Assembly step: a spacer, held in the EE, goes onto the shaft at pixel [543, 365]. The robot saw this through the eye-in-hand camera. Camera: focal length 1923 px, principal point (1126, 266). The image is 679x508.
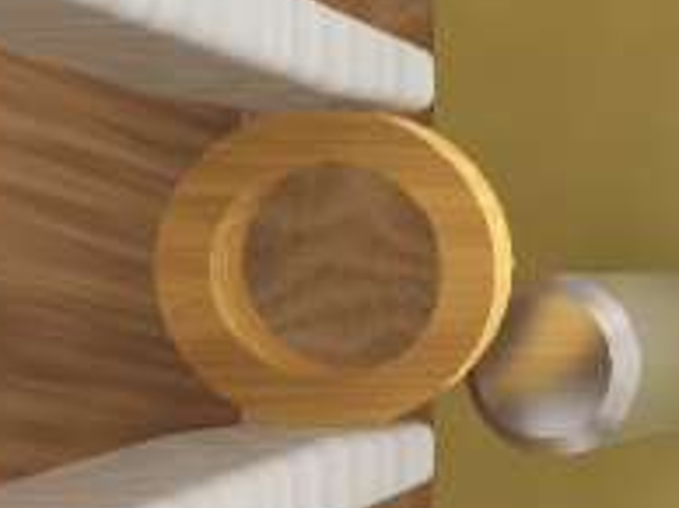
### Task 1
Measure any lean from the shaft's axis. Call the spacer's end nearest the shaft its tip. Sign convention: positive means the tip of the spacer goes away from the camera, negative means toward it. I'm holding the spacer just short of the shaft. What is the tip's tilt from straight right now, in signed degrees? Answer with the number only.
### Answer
15
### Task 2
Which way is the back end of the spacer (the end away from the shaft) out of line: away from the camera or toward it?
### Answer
Toward it
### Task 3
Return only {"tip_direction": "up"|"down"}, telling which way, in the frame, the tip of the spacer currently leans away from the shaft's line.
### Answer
{"tip_direction": "up"}
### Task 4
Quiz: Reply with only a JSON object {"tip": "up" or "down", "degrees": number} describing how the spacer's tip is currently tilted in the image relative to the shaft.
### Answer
{"tip": "up", "degrees": 5}
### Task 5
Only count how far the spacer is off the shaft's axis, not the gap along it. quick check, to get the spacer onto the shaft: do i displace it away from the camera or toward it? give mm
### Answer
toward the camera, 14 mm
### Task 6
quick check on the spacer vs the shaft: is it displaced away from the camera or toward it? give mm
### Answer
away from the camera, 14 mm
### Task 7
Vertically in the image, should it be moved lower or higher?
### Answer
Lower
